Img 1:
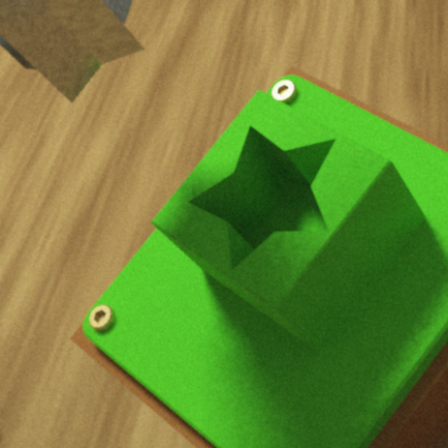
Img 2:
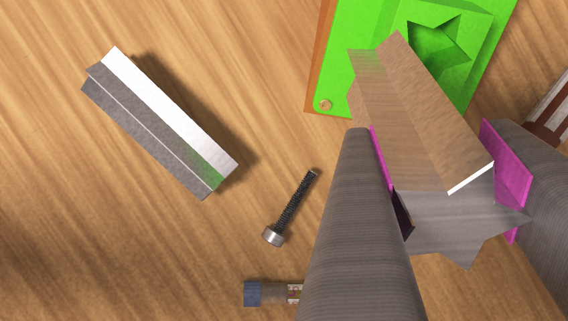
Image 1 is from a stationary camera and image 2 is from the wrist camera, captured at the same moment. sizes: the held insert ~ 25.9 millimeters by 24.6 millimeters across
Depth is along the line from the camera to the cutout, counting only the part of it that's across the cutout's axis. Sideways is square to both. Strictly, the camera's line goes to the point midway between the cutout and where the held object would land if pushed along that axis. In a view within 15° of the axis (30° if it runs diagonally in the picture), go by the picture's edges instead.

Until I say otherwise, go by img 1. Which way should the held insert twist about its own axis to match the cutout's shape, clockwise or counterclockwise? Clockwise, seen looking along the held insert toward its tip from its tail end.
clockwise

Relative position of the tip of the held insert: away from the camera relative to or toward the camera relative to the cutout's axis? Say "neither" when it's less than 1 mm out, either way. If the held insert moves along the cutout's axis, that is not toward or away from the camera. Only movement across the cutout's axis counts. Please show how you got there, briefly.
Img 1: tip at [90, 41], cutout at [265, 192]
Img 2: tip at [380, 70], cutout at [431, 52]
Let g be the gap along the axis, d the offset away from img 1's camera, and s the offset to the right in img 1
s ≈ -5.9 mm
In img 1 it looks 41.1 mm out along the axis: 0.63 g + 0.77 d + 0.02 s = 41.1
In img 2 it looks -6.5 mm out along the axis: 0.45 g - 0.84 d - 0.29 s = -6.5
Solving: g = 32.3 mm, d = 27.1 mm
=> away

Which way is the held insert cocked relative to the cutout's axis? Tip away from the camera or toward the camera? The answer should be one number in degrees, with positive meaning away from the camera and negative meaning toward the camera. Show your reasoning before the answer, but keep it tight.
Tip at [90, 41]
10 mm back along its center line: [57, 6]
If it were straight, that would be at [58, 6]
The difference has a component of 0.6 px away from the camera
At about 3.64 px/mm, that's 0.6 / 3.64 = 0.2 mm
Its tail end leans asin(0.2 / 10) = 1° that way, so its tip points toward the camera
=> -1

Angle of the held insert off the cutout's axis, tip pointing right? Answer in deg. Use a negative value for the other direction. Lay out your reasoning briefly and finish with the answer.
Tip at [90, 41]
10 mm back along its center line: [57, 6]
If it were straight, that would be at [58, 6]
The difference has a component of 0.6 px left
At about 5.79 px/mm, that's 0.6 / 5.79 = 0.1 mm
Its tail end leans asin(0.1 / 10) = 1° that way, so its tip points right
=> 1
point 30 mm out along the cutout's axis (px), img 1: [192, 105]
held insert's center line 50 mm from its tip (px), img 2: [422, 155]
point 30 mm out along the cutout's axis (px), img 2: [459, 83]
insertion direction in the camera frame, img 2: [-0.01, -0.55, 0.84]
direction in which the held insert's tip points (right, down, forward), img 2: [0.01, -0.55, 0.83]
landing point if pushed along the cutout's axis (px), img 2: [363, 38]
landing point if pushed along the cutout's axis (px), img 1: [176, 135]

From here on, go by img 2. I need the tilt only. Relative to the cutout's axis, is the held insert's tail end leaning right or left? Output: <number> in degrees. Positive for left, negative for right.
1

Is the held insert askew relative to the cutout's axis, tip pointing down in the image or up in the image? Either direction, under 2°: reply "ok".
ok
